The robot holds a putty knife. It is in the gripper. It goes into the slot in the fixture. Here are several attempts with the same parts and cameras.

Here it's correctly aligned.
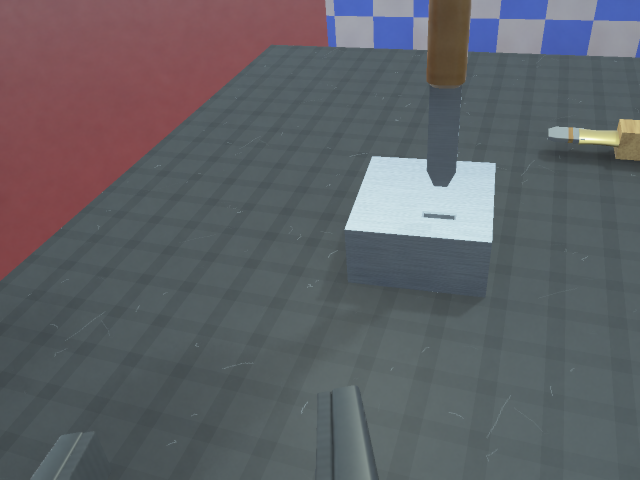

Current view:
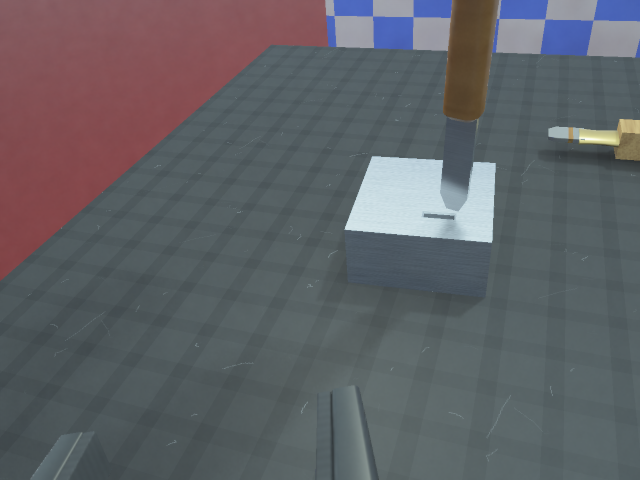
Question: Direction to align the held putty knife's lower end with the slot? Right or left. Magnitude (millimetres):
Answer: 6 mm left
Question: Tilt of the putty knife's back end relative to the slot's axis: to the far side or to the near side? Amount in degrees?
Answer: 3° to the near side
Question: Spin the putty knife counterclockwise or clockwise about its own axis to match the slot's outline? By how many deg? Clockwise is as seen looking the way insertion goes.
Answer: 17° counterclockwise
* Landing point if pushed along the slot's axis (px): (452, 215)
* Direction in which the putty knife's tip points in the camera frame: [0.06, 0.76, 0.65]

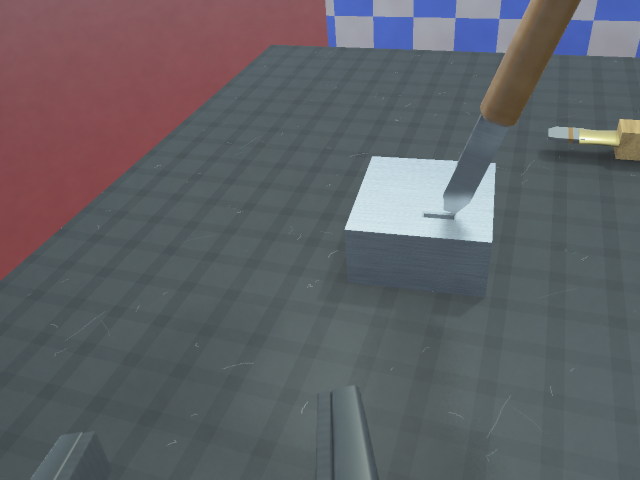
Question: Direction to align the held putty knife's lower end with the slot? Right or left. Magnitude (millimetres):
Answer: 4 mm left
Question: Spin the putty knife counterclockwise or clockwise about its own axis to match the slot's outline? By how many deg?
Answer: 5° clockwise
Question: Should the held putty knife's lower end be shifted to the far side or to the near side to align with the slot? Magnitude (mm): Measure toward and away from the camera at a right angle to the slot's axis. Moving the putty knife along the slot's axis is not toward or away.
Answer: 0 mm
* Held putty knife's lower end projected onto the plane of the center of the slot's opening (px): (449, 216)
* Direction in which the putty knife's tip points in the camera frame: [-0.27, 0.76, 0.59]

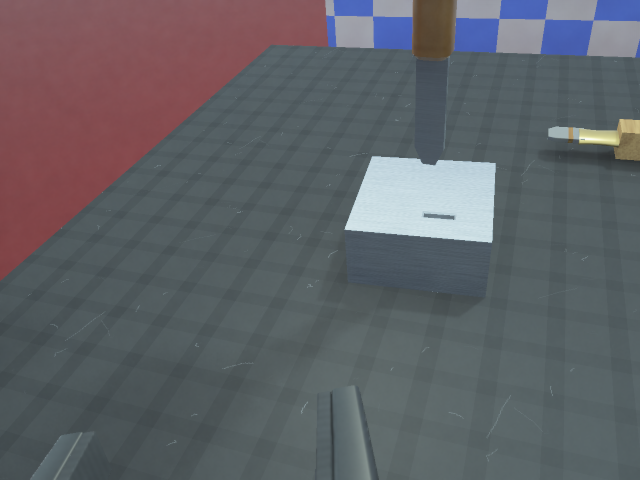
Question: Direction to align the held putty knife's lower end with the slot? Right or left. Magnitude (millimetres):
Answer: 5 mm right
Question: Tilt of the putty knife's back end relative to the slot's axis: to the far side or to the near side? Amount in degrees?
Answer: 0°
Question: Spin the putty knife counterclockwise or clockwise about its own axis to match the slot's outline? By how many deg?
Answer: 10° counterclockwise
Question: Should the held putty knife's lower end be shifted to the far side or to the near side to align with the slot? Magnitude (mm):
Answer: 0 mm
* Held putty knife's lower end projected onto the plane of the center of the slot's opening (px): (427, 214)
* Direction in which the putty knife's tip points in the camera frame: [0.08, 0.80, 0.59]

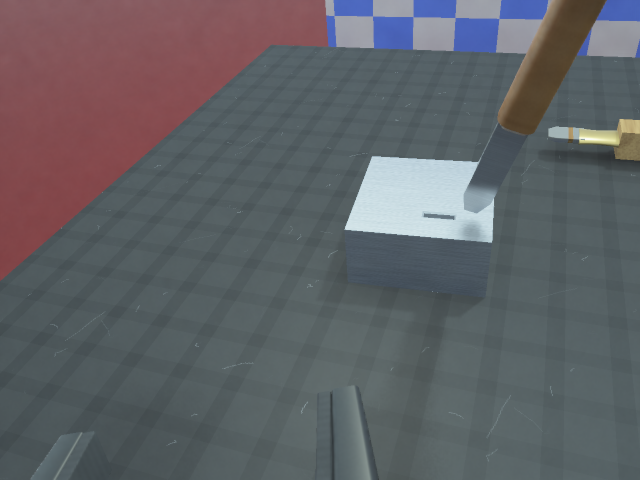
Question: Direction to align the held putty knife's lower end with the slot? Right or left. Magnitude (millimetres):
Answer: 14 mm left
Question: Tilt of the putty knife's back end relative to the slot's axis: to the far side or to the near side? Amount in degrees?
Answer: 8° to the near side
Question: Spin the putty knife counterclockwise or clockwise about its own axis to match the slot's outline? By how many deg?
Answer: 1° counterclockwise
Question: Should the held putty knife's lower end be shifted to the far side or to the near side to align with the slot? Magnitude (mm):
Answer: 0 mm
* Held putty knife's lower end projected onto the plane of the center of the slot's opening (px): (470, 217)
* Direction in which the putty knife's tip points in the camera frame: [-0.17, 0.67, 0.73]

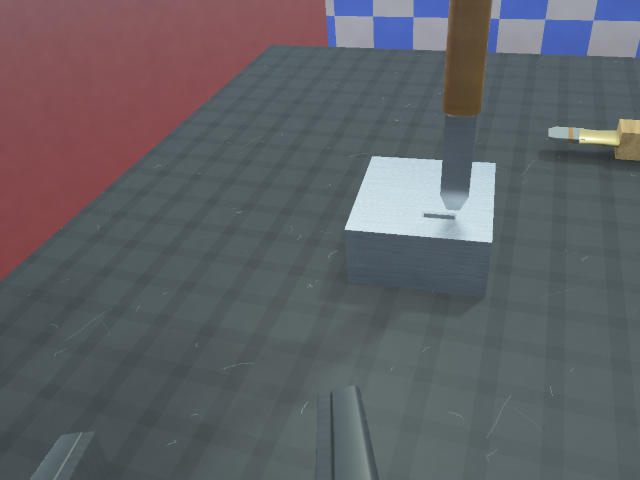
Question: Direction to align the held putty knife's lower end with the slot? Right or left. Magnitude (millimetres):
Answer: 6 mm left
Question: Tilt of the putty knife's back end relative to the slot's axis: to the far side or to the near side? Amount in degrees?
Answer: 0°
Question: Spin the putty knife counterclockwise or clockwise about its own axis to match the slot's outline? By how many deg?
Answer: 0°
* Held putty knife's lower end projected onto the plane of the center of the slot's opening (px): (452, 215)
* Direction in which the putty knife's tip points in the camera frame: [0.07, 0.80, 0.60]

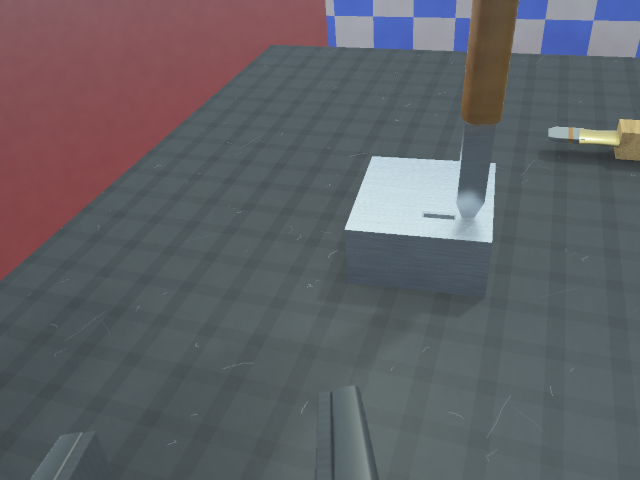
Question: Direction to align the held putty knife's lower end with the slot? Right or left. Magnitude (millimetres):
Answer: 13 mm left
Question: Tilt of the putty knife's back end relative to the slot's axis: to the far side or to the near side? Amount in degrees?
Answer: 0°
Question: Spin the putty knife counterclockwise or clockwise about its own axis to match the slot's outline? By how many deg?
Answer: 16° clockwise
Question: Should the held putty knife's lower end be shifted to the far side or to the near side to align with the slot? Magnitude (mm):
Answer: 1 mm to the far side
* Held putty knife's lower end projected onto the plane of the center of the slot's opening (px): (467, 217)
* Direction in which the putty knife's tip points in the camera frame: [0.05, 0.80, 0.60]
